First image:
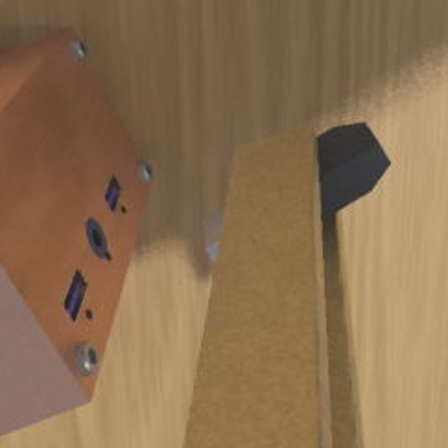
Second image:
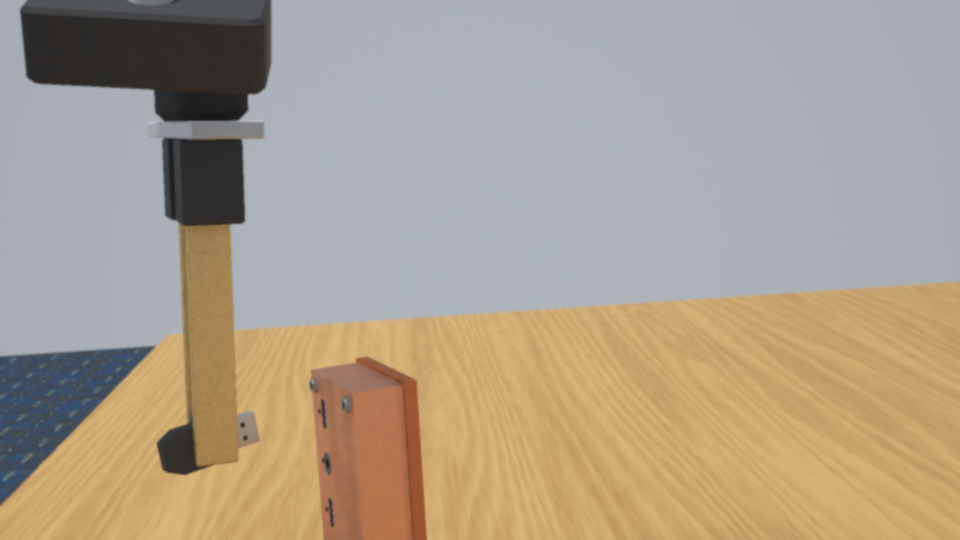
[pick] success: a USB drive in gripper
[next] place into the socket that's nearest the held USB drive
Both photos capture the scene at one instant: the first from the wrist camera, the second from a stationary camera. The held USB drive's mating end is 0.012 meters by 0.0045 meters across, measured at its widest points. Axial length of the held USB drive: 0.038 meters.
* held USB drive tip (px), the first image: [209, 243]
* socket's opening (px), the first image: [75, 294]
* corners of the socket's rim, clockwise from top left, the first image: [77, 267], [87, 285], [74, 323], [62, 304]
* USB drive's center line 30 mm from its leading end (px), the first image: [342, 163]
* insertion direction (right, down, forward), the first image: [-0.93, 0.36, 0.03]
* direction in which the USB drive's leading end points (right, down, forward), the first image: [-0.86, 0.51, -0.04]
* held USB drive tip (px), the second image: [255, 425]
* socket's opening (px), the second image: [323, 414]
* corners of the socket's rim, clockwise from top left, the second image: [320, 398], [324, 400], [326, 430], [323, 427]
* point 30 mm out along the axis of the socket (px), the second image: [250, 426]
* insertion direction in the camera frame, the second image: [0.90, -0.11, 0.42]
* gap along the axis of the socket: 28.2 mm
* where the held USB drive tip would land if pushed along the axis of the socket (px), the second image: [323, 414]
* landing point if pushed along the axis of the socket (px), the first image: [75, 294]
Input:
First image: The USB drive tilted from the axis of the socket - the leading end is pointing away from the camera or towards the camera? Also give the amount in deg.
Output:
towards, 2 degrees
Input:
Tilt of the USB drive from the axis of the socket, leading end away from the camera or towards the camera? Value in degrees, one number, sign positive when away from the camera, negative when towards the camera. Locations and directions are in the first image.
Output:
-2
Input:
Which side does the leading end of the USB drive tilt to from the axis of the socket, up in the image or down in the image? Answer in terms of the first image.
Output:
down
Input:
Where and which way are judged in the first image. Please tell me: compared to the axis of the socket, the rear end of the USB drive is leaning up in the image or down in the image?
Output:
up
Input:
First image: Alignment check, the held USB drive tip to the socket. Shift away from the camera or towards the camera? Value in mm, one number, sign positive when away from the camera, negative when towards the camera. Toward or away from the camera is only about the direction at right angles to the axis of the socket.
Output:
0.0
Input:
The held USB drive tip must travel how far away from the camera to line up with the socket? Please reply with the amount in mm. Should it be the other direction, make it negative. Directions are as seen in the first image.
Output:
0.0
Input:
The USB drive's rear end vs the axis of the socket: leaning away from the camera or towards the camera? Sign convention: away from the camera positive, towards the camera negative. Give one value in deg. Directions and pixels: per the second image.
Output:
-6
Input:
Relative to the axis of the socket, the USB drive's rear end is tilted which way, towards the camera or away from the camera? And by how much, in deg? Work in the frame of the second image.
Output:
towards, 6 degrees
